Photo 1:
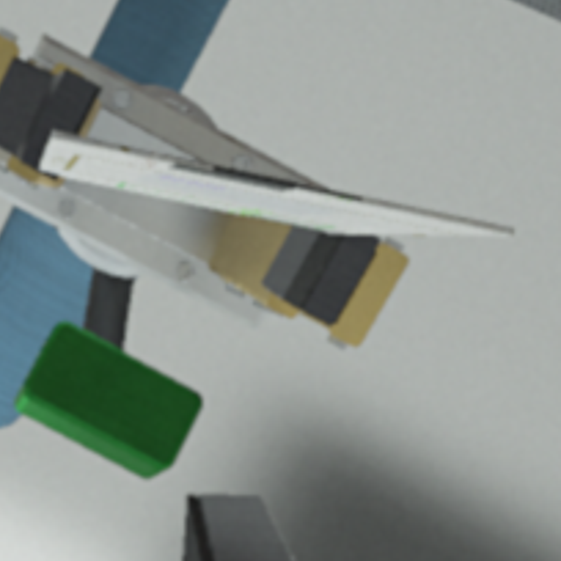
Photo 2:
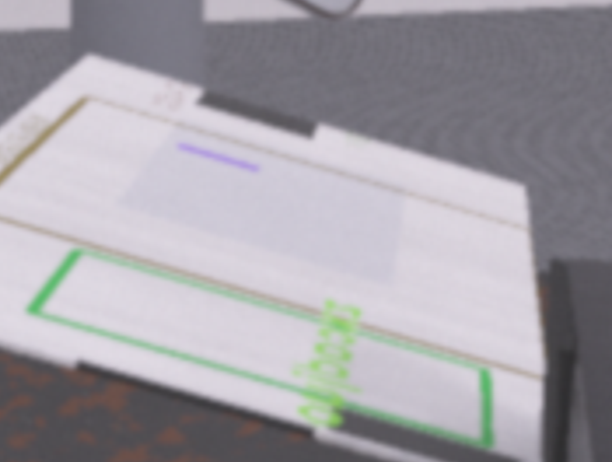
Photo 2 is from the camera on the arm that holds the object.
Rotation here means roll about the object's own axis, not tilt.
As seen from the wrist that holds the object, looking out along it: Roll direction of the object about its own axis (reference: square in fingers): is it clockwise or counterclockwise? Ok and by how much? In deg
clockwise, 16 degrees

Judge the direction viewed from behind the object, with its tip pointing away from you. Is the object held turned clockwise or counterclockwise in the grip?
clockwise
